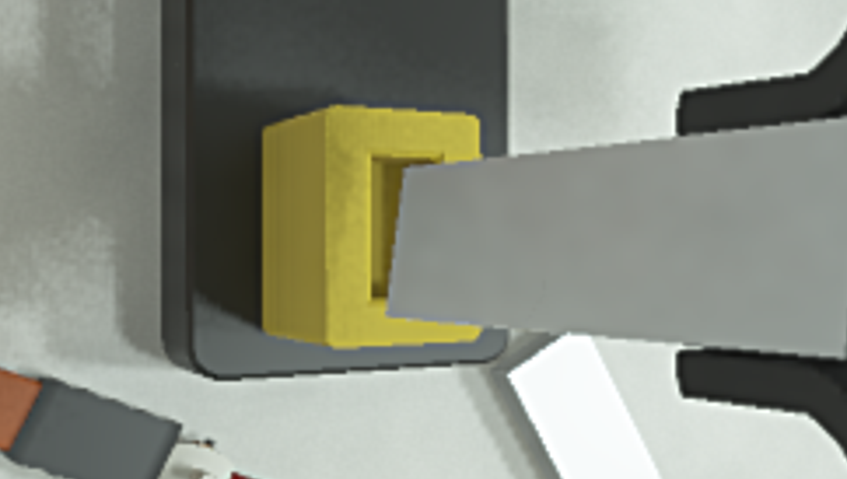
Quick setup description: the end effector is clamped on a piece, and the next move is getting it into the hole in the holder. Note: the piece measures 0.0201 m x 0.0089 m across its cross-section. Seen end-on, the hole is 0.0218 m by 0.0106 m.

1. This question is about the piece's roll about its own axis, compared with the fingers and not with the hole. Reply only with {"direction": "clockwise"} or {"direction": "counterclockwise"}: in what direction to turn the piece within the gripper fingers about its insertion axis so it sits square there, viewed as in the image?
{"direction": "counterclockwise"}
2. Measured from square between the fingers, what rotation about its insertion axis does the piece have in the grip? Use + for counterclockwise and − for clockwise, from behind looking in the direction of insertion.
-8°
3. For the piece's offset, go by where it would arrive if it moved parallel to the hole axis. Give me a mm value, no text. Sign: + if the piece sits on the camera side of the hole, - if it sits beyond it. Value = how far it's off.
6.3
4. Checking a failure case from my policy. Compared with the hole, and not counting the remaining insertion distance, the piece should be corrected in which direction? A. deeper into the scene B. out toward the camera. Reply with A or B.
A
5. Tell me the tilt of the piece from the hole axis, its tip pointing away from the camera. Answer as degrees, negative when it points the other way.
-5
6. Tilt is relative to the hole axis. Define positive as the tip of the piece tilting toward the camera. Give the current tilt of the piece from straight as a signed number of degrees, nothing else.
5
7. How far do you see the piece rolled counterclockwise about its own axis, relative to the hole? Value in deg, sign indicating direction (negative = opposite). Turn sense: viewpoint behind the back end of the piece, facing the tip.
-8
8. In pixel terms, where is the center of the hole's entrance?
[406, 227]
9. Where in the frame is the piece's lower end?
[423, 246]
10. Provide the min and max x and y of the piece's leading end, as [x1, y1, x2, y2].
[384, 167, 461, 323]
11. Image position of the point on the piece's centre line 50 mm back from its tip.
[658, 244]
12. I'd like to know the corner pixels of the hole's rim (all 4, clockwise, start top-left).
[372, 154], [438, 157], [439, 297], [373, 299]
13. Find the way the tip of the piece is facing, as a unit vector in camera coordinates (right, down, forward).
[-0.66, 0.00, 0.75]
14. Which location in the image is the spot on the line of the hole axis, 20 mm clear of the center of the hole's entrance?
[462, 224]
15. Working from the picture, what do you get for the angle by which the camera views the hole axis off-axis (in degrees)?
22 deg
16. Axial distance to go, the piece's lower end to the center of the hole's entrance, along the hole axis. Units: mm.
21.2 mm
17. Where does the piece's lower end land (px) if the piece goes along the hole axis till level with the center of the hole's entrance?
[367, 247]
